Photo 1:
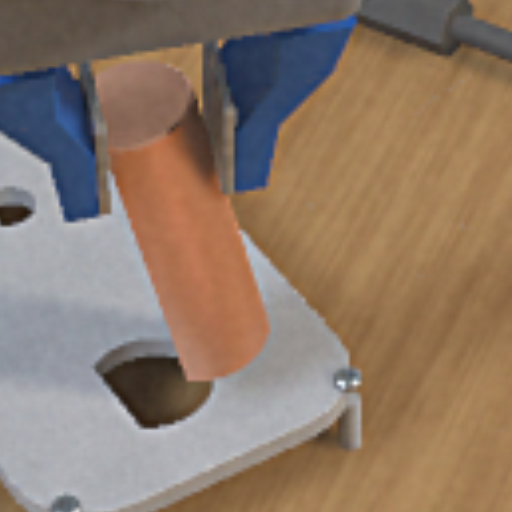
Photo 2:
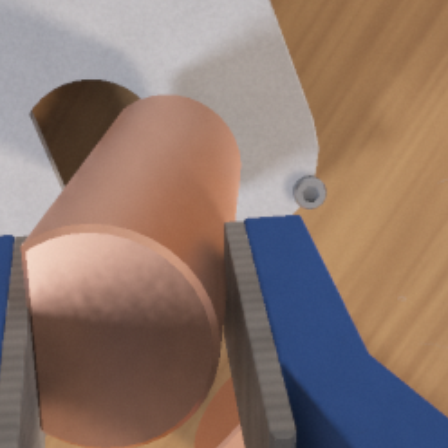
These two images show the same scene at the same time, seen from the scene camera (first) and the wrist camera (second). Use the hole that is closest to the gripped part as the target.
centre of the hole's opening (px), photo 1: [150, 382]
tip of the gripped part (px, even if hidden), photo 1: [211, 337]
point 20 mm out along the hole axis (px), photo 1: [142, 314]
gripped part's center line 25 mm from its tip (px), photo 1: [182, 256]
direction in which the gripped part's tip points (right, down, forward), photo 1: [0.14, 0.66, 0.74]
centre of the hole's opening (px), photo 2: [91, 150]
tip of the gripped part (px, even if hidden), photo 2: [168, 164]
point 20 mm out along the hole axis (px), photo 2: [89, 178]
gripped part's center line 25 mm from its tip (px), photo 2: [150, 209]
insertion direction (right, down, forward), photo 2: [-0.03, -0.20, 0.98]
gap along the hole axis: 10.6 mm
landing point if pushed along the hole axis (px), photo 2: [165, 150]
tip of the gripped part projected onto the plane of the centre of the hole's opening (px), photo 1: [214, 373]
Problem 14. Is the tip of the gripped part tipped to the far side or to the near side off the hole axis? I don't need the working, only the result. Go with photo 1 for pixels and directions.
far side
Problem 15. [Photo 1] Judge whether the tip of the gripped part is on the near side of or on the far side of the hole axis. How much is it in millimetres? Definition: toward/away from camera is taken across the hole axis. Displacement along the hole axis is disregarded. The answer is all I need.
far side, 0.8 mm
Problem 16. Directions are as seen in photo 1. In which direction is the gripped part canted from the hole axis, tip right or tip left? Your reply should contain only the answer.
right
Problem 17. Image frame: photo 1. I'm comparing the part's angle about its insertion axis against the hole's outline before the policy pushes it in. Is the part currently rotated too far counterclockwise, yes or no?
No.
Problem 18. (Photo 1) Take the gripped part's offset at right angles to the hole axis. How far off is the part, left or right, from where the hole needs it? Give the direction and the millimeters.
13.6 mm right
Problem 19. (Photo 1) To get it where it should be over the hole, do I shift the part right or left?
left
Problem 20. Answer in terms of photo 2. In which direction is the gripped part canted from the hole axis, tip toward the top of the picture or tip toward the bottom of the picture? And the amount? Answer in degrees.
up, 2°
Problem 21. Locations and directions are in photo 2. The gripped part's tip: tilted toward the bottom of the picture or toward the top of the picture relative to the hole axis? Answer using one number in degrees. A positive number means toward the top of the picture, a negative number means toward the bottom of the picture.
2
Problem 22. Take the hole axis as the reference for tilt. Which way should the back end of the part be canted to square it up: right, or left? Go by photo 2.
It should be canted right.
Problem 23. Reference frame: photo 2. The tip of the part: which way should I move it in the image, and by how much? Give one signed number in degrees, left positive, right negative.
10°
